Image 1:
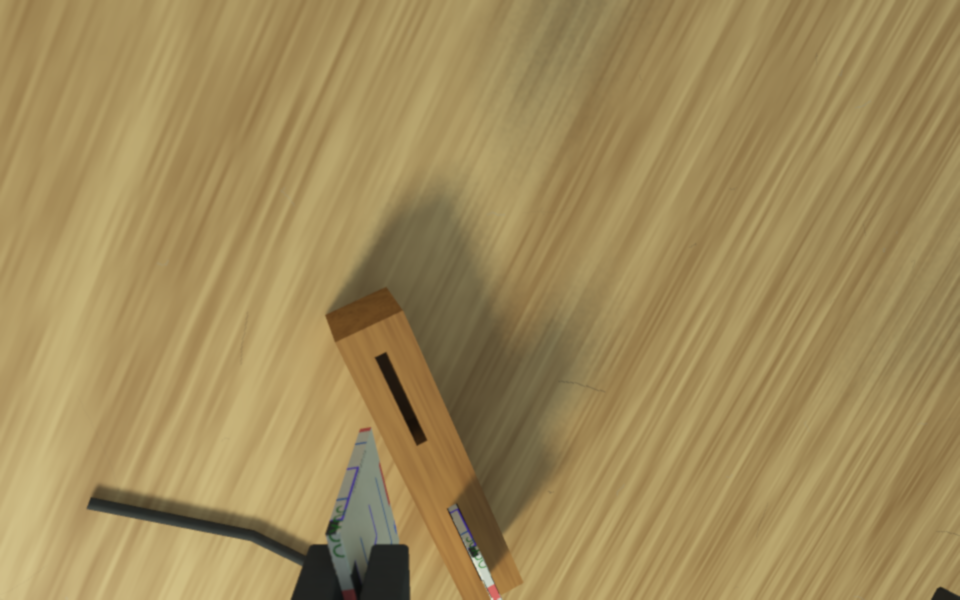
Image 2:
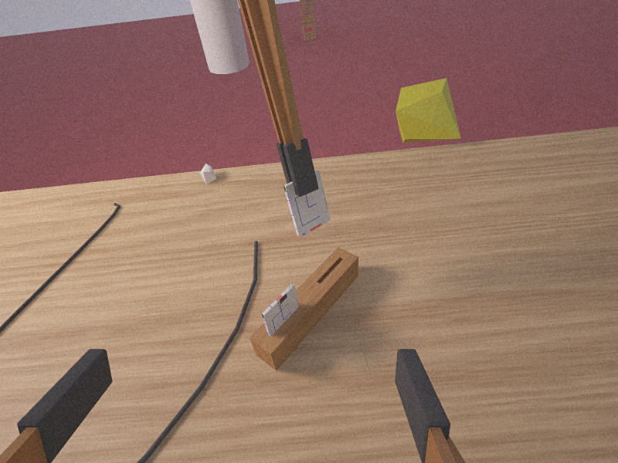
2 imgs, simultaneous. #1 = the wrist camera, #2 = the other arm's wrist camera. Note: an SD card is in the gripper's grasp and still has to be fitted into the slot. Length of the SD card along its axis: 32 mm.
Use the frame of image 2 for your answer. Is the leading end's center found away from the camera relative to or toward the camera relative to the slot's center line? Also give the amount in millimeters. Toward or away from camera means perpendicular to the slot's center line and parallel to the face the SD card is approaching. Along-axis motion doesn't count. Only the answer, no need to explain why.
away, 7.9 mm

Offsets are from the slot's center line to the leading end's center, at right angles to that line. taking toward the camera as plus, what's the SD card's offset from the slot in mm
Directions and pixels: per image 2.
-7.9 mm

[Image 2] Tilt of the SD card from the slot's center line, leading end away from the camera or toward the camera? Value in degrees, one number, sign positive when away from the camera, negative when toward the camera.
-16

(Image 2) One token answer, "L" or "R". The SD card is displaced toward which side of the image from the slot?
L

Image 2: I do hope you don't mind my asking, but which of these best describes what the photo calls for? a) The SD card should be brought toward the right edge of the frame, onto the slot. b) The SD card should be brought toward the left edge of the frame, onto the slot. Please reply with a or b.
a

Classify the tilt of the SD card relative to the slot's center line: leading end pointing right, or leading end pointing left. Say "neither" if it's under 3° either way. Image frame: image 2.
right

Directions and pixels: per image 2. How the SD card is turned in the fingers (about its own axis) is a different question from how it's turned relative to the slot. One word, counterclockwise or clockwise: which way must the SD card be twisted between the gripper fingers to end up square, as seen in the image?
clockwise

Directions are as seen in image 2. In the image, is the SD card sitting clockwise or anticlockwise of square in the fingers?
anticlockwise

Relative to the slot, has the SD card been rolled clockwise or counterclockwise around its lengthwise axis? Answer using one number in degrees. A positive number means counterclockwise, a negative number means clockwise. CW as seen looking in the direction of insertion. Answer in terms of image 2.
-11
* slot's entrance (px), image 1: [402, 400]
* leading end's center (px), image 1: [380, 485]
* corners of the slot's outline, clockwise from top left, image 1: [374, 357], [386, 351], [427, 440], [416, 446]
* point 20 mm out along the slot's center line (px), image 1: [423, 441]
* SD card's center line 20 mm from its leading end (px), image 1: [364, 552]
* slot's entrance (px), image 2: [330, 270]
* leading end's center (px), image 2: [314, 228]
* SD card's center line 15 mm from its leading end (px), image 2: [308, 205]
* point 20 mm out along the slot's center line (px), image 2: [328, 247]
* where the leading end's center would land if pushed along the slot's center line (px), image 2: [318, 261]
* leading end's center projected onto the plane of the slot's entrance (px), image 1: [356, 416]

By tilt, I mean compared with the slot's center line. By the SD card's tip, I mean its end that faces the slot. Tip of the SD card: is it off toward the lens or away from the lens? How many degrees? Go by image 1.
Away from the lens, 7°

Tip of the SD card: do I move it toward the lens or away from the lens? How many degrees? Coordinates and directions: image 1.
Toward the lens, 7°
